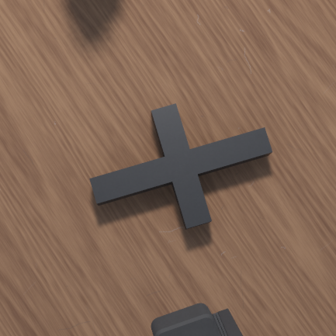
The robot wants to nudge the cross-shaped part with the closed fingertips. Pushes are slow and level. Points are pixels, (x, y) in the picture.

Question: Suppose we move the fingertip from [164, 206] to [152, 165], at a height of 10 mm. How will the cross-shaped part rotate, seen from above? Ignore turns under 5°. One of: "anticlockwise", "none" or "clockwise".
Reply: clockwise
